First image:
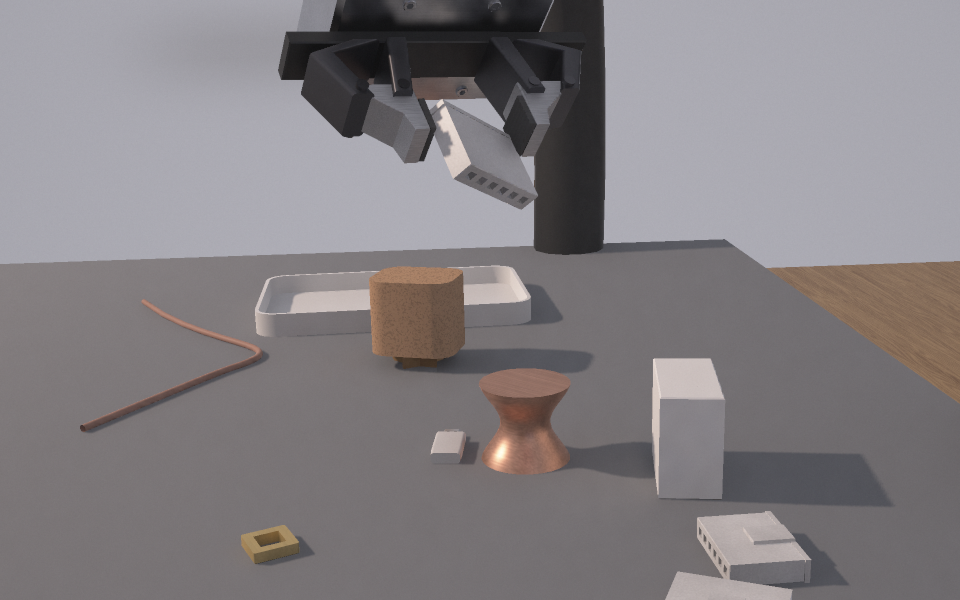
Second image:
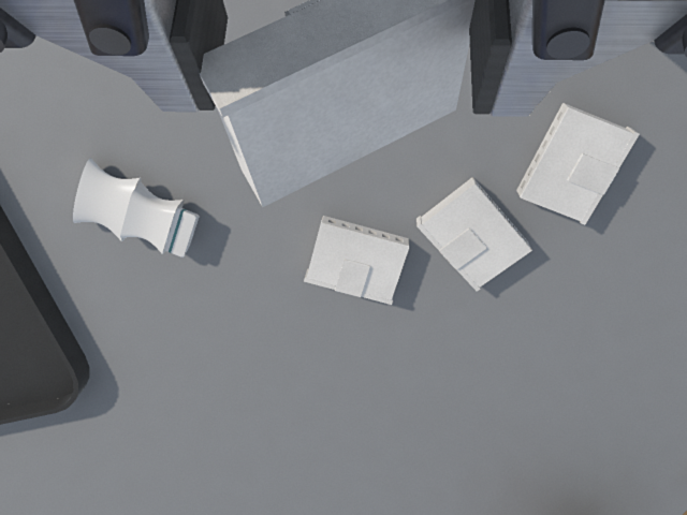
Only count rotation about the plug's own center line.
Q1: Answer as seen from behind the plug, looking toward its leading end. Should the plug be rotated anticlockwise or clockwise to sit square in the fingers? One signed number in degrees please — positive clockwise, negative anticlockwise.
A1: +31
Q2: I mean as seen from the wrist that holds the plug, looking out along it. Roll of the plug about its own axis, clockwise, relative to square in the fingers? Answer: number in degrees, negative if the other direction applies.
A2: -31
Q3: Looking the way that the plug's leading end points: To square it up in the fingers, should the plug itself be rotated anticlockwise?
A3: no
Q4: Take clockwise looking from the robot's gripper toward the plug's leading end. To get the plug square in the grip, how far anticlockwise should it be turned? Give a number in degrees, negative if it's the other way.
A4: -31
